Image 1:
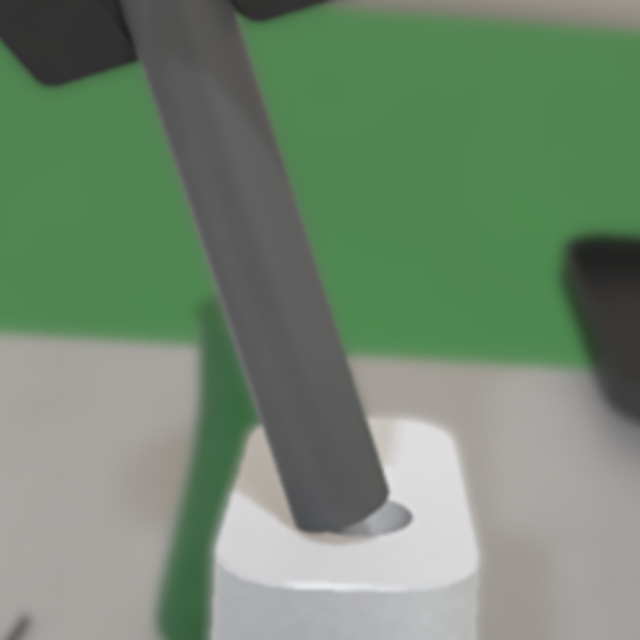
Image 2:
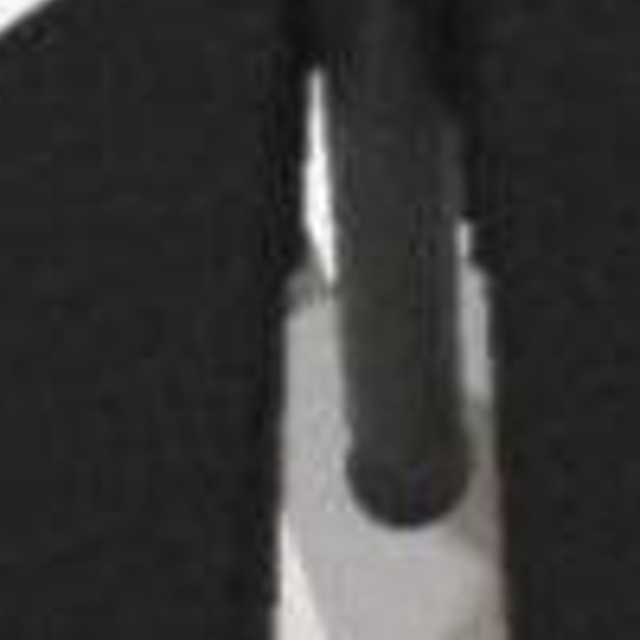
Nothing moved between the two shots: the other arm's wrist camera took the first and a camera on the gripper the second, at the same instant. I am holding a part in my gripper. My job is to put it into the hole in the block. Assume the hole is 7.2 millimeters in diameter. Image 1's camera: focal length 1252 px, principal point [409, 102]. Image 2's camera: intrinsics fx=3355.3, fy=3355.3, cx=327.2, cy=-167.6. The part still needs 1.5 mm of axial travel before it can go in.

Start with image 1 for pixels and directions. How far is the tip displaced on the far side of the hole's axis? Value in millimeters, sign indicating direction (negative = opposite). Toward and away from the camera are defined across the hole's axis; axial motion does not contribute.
-2
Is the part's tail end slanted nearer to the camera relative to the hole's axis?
yes
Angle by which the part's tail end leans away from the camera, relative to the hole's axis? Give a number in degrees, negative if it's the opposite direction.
-5
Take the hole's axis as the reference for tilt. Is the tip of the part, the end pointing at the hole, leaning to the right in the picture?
Yes
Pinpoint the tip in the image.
[342, 505]
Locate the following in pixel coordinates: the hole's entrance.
[358, 515]
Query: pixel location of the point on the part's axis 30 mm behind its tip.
[194, 53]
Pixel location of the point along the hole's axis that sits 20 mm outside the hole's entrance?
[371, 210]
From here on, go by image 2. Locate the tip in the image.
[403, 408]
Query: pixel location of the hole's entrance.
[409, 463]
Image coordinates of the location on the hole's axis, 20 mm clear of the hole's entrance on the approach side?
[279, 365]
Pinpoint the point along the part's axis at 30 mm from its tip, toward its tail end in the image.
[388, 116]
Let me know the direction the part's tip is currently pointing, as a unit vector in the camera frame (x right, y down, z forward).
[0.04, 0.59, 0.81]
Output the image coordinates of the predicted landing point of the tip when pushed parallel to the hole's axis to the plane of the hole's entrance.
[412, 415]
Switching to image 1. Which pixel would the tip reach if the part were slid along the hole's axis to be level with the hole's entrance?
[341, 528]
